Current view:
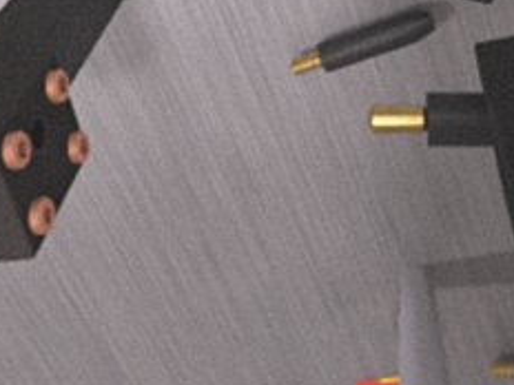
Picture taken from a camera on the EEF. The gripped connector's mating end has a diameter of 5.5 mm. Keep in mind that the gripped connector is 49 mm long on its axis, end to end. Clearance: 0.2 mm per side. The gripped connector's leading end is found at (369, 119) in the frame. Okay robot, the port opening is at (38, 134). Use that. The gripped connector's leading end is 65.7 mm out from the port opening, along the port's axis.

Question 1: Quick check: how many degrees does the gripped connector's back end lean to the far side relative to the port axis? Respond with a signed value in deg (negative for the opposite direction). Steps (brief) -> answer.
If it were straight, the gripped connector would be seen about 85° from end-on
It's seen about 88° from end-on
Its back end leans 88 - 85 = 3° to the far side, so its leading end points to the near side
Answer: 3

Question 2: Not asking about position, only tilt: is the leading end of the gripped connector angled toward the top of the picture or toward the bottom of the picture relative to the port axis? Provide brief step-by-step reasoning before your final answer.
Leading end at (369, 119)
20 mm back along its center line: (474, 119)
If it were straight, that would be at (473, 107)
The difference has a component of 12.2 px toward the bottom of the picture
At about 5.36 px/mm, that's 12.2 / 5.36 = 2.3 mm
Its back end leans asin(2.3 / 20) = 7° that way, so its leading end points toward the top of the picture
Answer: up

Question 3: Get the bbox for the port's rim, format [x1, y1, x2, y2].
[31, 119, 45, 149]

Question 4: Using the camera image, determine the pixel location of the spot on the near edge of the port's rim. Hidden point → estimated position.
(31, 134)

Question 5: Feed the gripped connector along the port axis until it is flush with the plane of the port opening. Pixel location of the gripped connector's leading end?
(38, 157)
